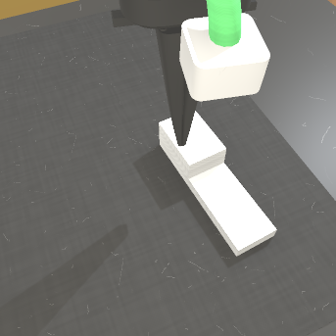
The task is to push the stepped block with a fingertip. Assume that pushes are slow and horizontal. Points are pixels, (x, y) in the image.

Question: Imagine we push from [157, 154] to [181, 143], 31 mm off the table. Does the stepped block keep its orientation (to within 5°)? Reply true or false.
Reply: false

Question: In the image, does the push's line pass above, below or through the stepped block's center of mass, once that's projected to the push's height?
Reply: Above it
